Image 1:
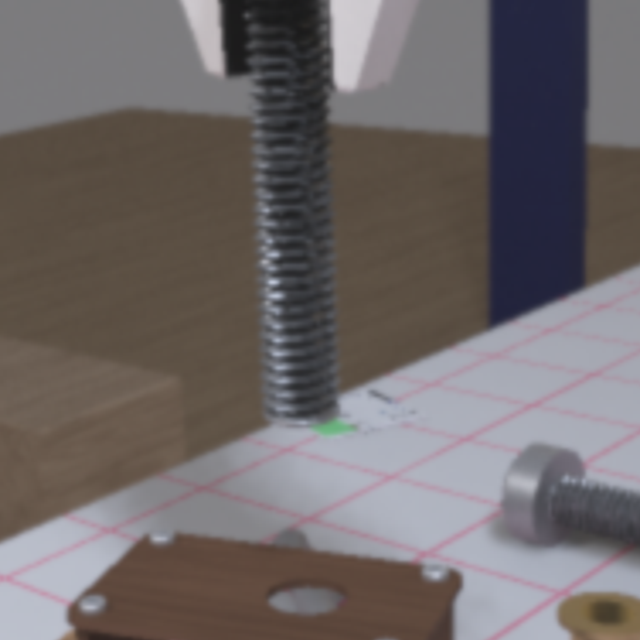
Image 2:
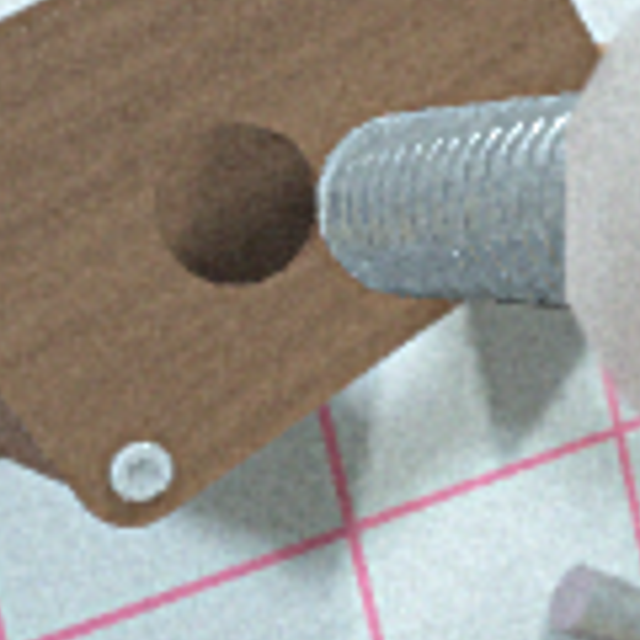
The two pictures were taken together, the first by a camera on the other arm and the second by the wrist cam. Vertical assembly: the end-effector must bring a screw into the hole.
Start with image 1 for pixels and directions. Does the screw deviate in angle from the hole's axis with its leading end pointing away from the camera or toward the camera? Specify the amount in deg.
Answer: 0°

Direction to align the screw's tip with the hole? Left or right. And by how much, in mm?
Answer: left, 0.1 mm

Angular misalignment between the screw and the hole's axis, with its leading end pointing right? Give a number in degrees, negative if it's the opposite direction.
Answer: 0
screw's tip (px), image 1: (301, 415)
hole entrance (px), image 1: (307, 595)
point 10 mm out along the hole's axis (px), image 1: (305, 550)
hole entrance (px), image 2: (241, 205)
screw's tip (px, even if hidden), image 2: (405, 204)
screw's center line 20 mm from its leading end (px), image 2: (518, 202)
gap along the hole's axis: 39.2 mm
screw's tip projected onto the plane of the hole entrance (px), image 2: (240, 205)
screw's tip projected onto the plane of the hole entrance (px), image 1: (307, 595)

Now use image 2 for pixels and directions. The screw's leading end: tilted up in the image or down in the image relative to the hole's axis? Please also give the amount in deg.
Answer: 0°
